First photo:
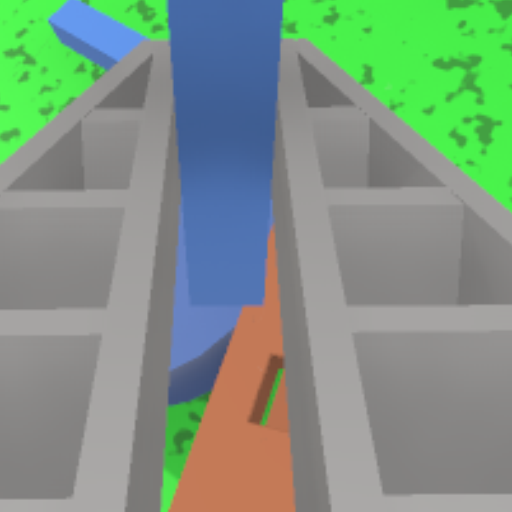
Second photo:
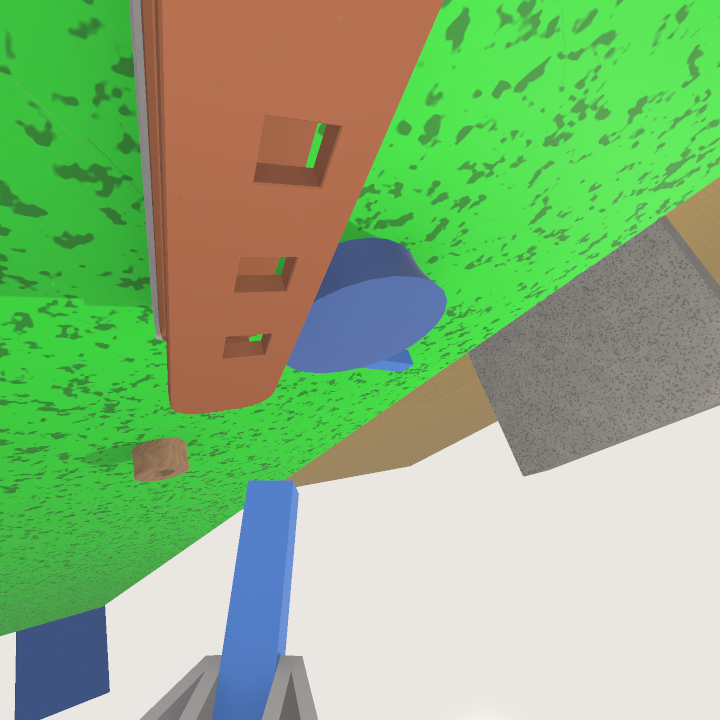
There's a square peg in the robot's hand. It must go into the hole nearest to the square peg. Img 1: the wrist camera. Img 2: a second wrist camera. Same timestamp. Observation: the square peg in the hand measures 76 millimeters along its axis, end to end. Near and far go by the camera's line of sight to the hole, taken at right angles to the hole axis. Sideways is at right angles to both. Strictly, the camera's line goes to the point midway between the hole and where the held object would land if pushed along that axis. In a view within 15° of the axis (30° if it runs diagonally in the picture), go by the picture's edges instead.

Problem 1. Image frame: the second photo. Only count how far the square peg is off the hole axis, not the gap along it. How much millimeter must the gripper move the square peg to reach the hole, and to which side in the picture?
1 mm to the right
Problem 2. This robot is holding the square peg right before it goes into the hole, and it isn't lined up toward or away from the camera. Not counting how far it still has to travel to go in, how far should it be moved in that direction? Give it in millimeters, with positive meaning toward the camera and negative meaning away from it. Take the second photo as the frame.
+1 mm
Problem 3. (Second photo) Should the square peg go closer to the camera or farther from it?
Closer
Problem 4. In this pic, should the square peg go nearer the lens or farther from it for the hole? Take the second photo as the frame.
Nearer
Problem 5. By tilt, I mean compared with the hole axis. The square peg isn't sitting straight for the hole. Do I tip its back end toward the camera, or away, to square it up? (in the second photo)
Away
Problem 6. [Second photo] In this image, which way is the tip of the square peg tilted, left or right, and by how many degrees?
Right, 18 degrees
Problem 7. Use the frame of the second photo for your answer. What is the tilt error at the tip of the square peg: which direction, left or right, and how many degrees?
Right, 18°
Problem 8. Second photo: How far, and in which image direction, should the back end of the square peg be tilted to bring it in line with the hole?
18° to the right
